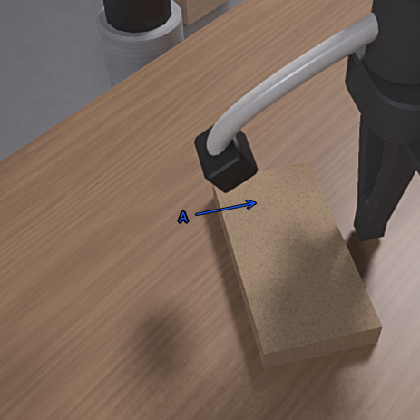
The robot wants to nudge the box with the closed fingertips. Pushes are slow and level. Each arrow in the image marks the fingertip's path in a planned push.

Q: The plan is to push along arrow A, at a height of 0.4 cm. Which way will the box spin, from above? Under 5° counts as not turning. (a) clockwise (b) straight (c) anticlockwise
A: a
